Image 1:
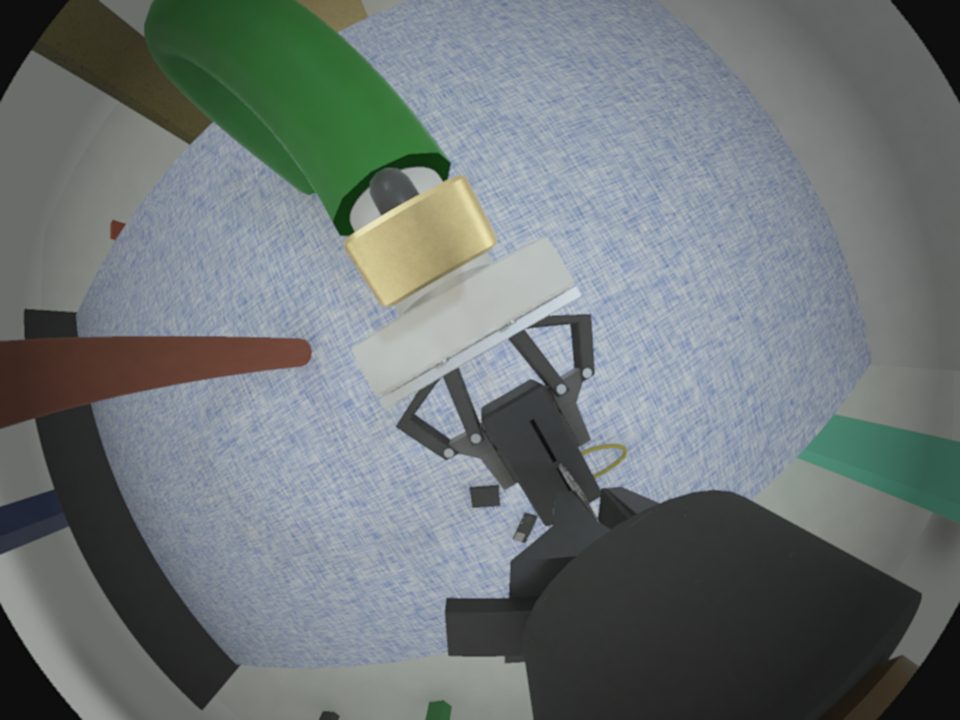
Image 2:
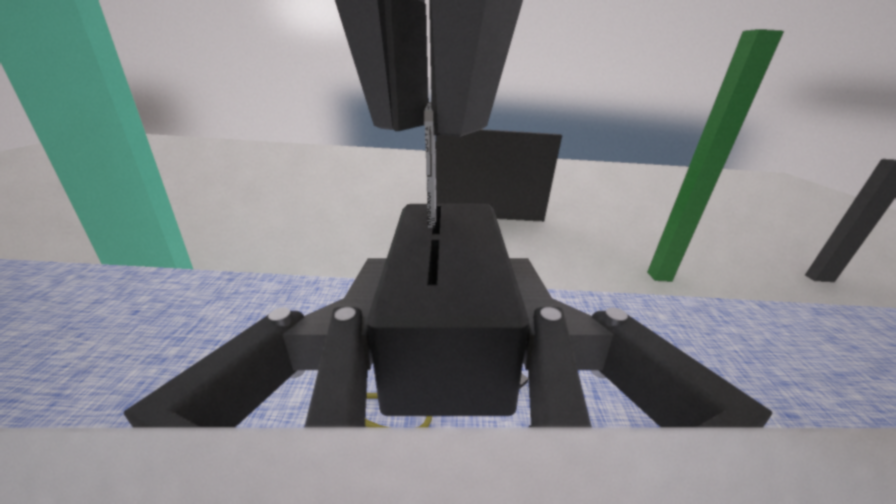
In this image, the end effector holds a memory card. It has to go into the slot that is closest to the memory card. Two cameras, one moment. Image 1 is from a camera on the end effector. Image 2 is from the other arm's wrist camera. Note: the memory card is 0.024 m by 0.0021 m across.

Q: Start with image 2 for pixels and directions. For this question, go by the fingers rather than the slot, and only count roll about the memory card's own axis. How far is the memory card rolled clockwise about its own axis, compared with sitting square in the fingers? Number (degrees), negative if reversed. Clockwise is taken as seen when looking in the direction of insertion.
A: -30.9

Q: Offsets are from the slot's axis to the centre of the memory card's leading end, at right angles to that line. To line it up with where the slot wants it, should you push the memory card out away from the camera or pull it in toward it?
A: Push out

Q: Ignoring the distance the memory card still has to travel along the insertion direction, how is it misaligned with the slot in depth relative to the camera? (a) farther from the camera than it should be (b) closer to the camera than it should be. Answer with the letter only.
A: b

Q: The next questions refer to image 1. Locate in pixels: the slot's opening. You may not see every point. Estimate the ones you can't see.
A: [569, 486]

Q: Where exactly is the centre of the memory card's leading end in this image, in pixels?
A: [571, 483]

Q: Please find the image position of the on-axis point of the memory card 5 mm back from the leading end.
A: [573, 487]

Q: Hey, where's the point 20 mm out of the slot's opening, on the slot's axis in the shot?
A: [580, 503]

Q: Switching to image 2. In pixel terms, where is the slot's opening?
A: [437, 219]

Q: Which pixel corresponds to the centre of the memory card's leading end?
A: [432, 212]

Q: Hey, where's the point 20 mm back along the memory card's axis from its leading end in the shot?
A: [430, 149]

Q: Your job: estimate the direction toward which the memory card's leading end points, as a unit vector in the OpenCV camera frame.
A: [0.00, 0.88, 0.47]

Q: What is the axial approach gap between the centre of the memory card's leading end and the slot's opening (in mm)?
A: 3

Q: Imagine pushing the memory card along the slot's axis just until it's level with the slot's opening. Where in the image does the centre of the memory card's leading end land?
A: [432, 221]

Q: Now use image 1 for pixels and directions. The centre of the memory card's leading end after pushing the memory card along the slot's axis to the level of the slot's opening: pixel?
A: [569, 481]
